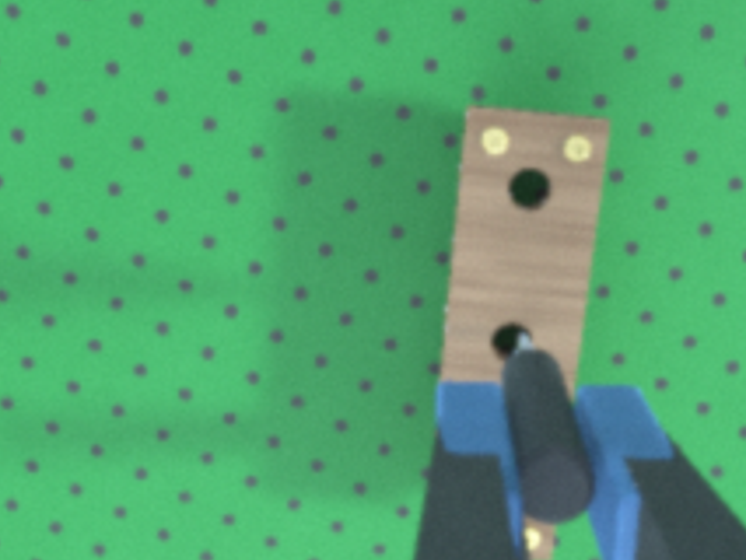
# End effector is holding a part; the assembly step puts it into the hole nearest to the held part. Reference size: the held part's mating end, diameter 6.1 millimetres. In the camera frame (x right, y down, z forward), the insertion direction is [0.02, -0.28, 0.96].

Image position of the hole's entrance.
(511, 343)
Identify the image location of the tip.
(523, 337)
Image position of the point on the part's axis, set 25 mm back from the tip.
(530, 370)
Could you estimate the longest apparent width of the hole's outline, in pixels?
43
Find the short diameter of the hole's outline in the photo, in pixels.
40
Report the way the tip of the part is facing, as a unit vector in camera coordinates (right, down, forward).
[0.03, -0.21, 0.98]
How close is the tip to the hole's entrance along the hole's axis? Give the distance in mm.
2.1 mm
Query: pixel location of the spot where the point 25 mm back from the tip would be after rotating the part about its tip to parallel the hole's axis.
(532, 380)
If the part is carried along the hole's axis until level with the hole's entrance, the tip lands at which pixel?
(522, 333)
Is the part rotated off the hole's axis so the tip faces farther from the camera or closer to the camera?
Farther
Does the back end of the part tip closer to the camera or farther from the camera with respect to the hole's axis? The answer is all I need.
Closer
